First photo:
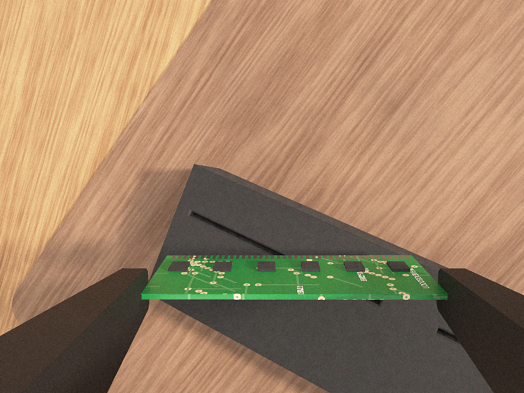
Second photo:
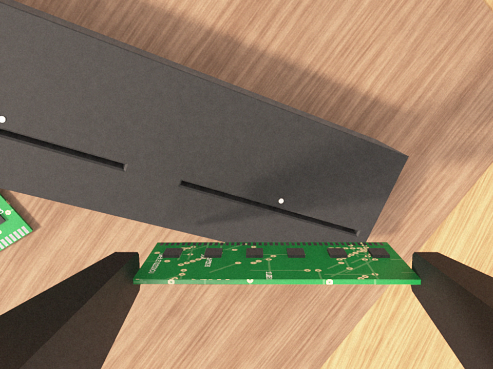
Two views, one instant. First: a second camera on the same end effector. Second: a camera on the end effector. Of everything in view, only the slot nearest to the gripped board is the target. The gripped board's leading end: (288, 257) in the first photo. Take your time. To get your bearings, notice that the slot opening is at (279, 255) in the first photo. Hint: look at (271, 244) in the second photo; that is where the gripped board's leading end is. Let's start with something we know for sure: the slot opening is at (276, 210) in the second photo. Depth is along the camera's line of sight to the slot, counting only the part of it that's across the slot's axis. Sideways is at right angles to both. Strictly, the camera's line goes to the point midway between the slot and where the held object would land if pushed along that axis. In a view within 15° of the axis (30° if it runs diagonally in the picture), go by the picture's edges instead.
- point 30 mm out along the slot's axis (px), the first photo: (255, 264)
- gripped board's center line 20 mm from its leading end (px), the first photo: (291, 276)
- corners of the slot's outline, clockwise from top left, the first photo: (194, 212), (376, 298), (374, 303), (192, 216)
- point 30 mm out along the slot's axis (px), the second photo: (304, 243)
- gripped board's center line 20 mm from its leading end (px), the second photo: (273, 262)
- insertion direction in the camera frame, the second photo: [-0.27, -0.35, 0.89]
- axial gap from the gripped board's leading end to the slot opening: 24 mm
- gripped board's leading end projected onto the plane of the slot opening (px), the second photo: (253, 217)
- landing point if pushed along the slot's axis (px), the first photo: (304, 251)
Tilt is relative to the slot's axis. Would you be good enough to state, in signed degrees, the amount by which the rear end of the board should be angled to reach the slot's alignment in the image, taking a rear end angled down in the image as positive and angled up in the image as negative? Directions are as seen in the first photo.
-17°
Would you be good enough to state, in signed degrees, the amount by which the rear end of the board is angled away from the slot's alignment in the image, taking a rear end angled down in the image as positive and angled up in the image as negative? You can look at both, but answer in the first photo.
+17°
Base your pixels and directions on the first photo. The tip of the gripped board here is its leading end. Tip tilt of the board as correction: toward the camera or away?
As correction, the tip should be tilted 11° toward the camera.
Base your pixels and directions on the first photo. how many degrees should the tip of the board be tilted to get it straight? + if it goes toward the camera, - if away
+11°
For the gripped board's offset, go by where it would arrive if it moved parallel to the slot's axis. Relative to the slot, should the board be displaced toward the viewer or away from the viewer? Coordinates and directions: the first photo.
Away from the viewer
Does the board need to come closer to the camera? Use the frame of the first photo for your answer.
No.
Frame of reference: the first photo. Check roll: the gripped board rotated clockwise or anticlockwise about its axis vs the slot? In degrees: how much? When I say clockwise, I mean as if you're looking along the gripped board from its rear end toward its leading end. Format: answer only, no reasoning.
22° anticlockwise
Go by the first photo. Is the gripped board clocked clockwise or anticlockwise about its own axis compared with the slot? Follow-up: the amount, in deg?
22° anticlockwise
